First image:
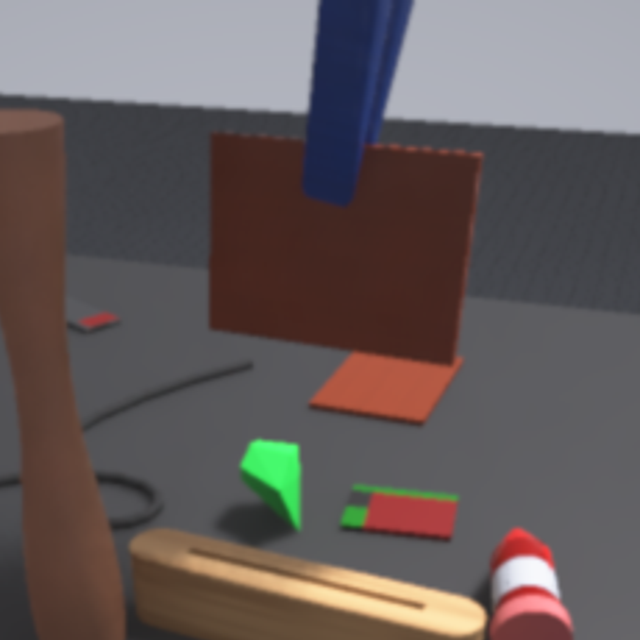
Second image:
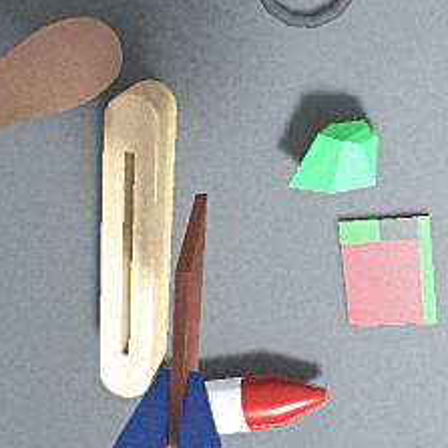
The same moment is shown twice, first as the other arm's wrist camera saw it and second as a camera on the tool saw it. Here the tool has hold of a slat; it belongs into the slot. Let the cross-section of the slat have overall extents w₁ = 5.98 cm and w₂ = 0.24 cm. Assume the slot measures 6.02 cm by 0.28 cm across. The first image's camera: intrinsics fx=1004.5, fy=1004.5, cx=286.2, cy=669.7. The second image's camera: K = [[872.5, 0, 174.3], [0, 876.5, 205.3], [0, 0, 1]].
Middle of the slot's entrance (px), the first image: (301, 577)
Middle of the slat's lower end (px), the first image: (327, 346)
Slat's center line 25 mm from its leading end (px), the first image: (335, 229)
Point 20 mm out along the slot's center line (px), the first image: (302, 502)
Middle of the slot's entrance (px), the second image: (127, 257)
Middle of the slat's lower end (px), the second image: (194, 323)
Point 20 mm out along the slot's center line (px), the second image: (104, 286)
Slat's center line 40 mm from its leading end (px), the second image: (175, 425)
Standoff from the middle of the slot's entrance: 44.4 mm
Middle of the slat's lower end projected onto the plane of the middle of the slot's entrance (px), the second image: (230, 250)
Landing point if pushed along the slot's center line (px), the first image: (323, 516)
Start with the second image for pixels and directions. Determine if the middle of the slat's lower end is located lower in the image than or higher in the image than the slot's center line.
Higher
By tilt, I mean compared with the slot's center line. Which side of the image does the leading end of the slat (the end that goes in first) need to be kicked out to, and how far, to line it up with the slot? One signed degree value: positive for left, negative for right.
-7.6°
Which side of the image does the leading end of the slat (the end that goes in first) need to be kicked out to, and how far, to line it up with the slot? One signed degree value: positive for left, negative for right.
-7.6°
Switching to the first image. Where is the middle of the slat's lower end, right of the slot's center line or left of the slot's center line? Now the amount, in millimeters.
Right, 4.9 mm
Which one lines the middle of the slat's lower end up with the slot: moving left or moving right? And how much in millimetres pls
Left, 4.9 mm
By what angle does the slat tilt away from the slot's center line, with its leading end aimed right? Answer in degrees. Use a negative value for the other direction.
-2.5
